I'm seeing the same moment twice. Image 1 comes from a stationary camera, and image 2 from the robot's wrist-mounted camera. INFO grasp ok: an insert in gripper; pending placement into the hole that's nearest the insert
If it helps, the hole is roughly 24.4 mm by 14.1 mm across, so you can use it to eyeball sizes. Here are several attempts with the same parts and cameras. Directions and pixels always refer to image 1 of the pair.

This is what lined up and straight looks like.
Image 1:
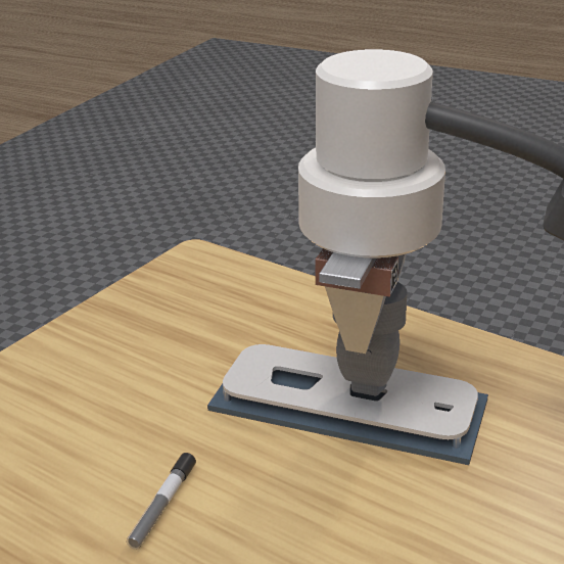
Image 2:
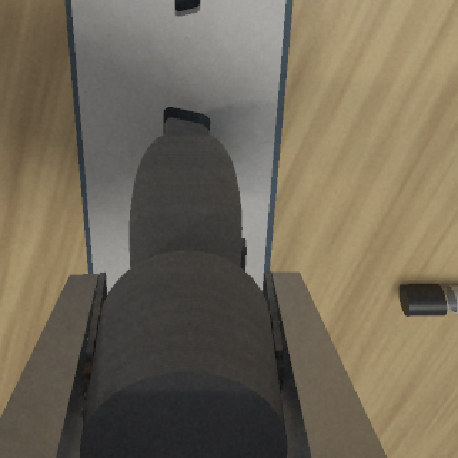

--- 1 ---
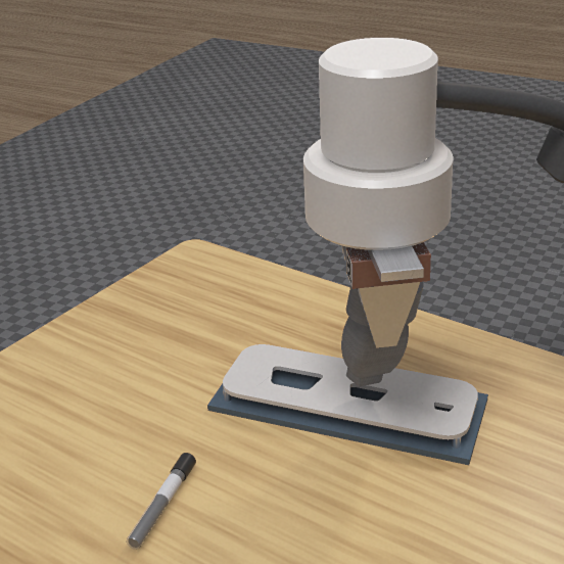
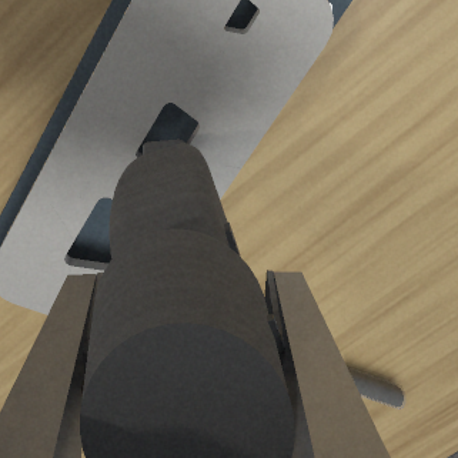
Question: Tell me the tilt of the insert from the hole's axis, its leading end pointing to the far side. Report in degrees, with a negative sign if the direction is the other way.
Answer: +2
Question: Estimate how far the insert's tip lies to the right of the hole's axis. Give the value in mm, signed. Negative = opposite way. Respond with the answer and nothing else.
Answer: -1
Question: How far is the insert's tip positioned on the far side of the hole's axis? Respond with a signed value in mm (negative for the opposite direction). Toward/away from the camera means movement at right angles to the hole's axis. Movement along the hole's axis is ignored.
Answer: -2

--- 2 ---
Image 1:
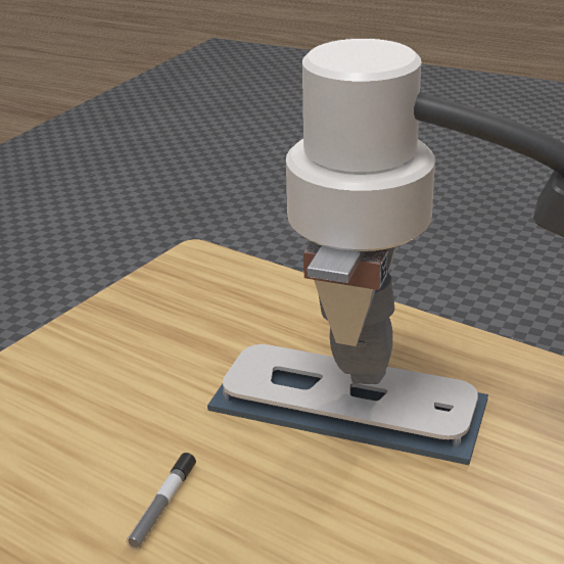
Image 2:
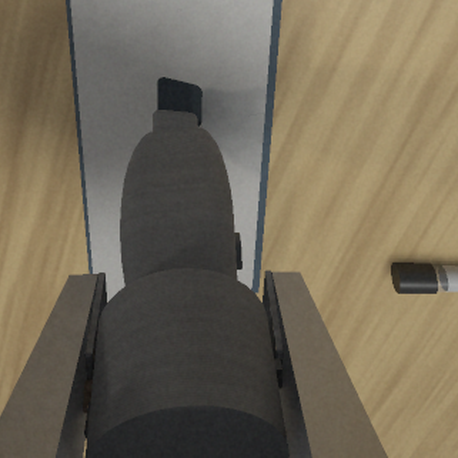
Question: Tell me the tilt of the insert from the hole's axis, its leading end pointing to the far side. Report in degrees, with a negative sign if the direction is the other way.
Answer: +3
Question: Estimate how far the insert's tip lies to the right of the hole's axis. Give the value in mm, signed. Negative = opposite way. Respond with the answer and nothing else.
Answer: 0
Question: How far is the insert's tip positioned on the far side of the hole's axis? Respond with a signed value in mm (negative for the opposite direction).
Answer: 0

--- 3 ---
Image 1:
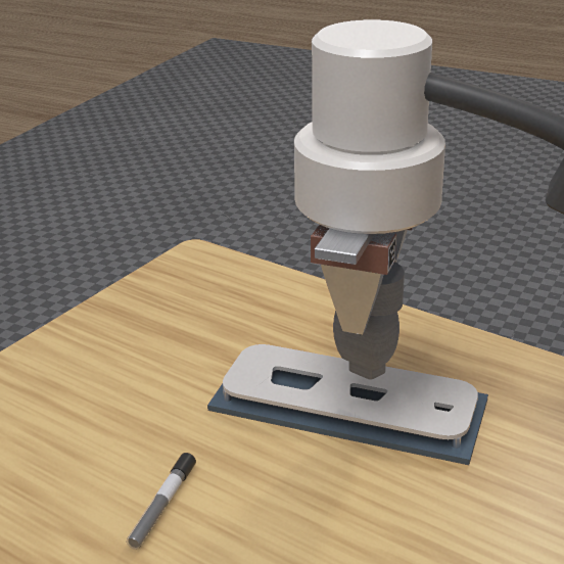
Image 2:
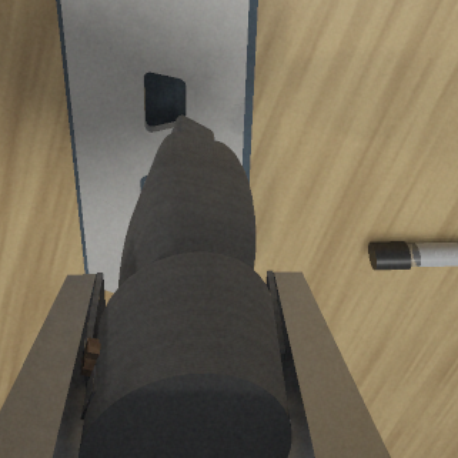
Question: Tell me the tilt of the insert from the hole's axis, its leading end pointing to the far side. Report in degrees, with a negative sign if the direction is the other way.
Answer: 0
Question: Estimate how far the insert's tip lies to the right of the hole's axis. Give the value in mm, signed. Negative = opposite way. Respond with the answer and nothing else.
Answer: -1
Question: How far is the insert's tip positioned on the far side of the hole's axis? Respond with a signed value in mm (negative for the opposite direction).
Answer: -7
